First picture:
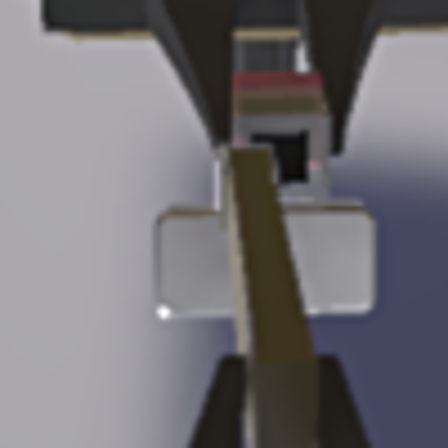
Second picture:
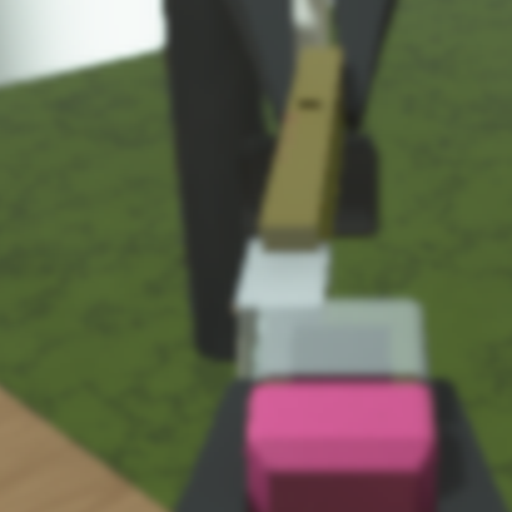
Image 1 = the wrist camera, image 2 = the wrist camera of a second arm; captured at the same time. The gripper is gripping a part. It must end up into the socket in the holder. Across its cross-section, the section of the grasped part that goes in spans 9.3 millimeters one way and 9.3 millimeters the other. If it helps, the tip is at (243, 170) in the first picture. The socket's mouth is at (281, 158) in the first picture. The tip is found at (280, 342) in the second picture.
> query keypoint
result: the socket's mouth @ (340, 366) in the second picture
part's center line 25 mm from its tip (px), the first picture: (252, 225)
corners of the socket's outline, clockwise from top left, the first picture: (251, 132), (309, 130), (310, 184), (252, 185)
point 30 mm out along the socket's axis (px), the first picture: (288, 237)
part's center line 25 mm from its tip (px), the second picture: (297, 240)
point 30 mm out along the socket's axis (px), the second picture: (339, 225)
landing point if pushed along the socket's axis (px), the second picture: (279, 359)
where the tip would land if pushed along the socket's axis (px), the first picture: (243, 163)
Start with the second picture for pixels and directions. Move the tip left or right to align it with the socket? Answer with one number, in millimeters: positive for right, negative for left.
6.6
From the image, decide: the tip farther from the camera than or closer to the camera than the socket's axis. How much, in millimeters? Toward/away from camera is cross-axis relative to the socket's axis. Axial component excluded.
0.7 mm closer
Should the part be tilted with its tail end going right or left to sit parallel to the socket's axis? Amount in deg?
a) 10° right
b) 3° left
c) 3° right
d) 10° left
b
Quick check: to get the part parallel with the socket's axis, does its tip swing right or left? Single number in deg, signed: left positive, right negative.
-3
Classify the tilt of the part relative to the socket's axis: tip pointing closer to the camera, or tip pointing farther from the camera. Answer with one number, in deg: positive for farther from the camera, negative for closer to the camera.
-4
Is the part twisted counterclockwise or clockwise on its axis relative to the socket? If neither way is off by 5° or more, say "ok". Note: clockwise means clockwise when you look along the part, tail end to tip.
ok
